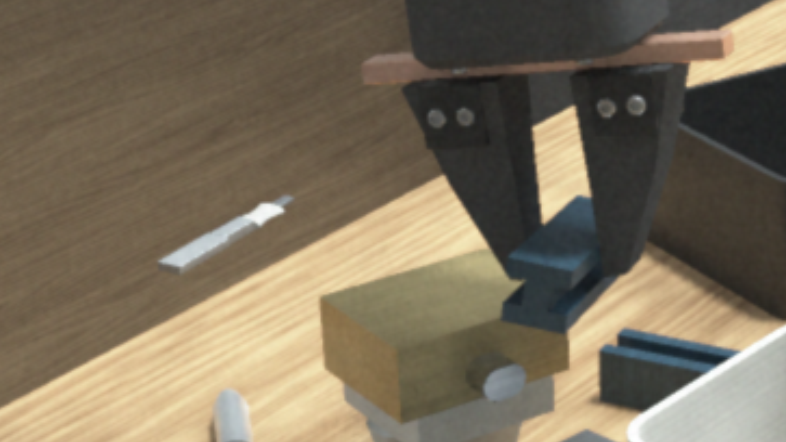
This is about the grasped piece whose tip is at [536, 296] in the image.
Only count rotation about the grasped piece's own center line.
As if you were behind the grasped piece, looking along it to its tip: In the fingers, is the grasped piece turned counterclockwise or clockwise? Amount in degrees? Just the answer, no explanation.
15 degrees counterclockwise

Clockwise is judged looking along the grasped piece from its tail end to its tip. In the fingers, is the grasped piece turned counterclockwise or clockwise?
counterclockwise
